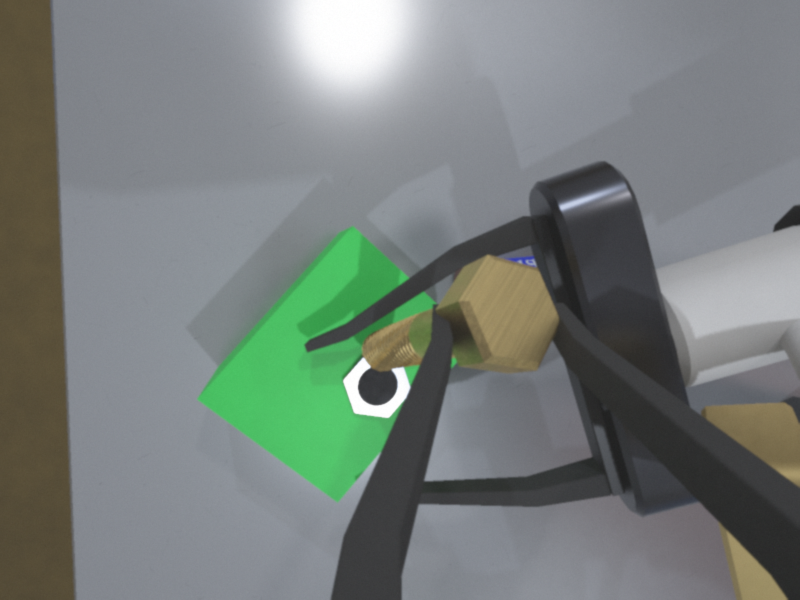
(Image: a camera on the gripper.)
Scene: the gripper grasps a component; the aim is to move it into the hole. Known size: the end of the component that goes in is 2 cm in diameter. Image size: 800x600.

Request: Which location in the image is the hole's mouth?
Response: (378, 385)

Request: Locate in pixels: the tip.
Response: (380, 350)

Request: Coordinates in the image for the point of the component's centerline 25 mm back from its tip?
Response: (402, 344)

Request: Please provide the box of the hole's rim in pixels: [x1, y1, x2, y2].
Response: [357, 365, 398, 406]

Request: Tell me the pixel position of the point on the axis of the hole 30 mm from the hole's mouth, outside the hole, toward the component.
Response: (390, 404)

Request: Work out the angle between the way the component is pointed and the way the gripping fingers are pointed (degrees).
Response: 46

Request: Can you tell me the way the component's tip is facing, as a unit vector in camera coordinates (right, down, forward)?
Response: [-0.41, 0.21, 0.89]

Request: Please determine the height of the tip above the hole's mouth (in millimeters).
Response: 11

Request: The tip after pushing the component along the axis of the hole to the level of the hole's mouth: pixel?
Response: (376, 346)

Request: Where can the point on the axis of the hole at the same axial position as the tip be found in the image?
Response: (382, 392)

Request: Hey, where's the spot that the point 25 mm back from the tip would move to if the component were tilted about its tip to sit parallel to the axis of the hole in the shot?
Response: (391, 362)

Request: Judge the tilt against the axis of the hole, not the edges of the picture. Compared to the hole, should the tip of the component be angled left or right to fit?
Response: Right.

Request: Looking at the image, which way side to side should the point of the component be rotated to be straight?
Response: Right

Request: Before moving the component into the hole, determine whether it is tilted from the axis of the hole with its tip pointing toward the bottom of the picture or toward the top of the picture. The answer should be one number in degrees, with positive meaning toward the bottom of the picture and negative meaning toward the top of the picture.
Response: 17

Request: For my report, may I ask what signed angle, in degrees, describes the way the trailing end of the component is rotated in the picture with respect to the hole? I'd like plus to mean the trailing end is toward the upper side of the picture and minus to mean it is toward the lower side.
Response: +17°

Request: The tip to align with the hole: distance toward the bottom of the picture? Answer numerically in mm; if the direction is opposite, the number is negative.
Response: 20

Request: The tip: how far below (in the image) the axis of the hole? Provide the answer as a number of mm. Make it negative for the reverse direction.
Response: -20

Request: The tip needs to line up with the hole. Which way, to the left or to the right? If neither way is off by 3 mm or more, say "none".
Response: none
